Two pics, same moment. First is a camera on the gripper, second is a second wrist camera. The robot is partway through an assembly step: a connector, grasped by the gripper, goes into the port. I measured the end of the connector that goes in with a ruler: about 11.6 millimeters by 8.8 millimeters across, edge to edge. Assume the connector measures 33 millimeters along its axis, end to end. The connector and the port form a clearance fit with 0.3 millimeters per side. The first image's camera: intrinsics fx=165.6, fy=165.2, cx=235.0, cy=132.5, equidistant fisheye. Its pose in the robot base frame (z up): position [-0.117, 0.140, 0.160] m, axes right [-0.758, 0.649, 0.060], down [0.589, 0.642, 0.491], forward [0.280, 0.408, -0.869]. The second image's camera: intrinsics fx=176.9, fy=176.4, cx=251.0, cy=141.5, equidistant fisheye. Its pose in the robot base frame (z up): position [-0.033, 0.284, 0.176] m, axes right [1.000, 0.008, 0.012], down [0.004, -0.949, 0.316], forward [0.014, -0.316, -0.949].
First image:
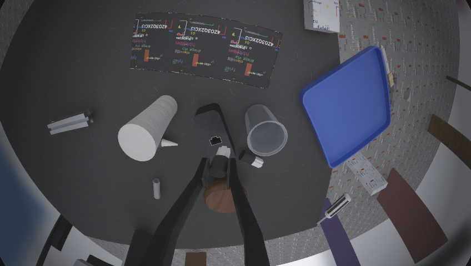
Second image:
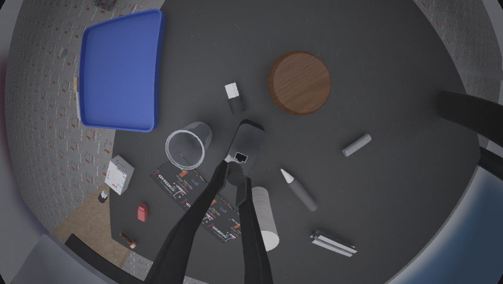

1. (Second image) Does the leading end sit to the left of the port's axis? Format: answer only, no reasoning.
Yes
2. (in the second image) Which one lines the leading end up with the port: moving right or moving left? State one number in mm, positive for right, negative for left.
9.5
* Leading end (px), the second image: (231, 159)
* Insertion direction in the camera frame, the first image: [-0.06, -0.49, 0.87]
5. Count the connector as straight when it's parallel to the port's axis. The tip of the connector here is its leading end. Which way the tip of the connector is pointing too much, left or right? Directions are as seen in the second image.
It points too much to the left.
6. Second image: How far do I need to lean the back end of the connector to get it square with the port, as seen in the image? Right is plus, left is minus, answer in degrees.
-13.5°
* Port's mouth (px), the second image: (241, 157)
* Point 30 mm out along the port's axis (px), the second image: (239, 170)
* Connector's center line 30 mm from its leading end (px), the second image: (236, 177)
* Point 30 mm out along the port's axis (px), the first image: (214, 157)
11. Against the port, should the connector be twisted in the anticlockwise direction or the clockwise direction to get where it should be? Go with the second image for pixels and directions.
anticlockwise
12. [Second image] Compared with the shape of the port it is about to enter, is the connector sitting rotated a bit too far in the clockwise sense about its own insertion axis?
Yes
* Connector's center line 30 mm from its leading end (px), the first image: (217, 170)
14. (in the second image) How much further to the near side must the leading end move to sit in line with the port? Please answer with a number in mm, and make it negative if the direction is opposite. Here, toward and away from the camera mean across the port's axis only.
-4.1
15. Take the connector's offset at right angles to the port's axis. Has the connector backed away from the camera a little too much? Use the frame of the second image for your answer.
No
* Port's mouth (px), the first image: (215, 141)
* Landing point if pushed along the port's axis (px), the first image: (224, 140)
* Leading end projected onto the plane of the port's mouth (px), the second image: (232, 152)
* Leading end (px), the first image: (224, 149)
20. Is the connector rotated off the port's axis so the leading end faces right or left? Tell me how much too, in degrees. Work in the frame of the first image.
Right, 12.7°
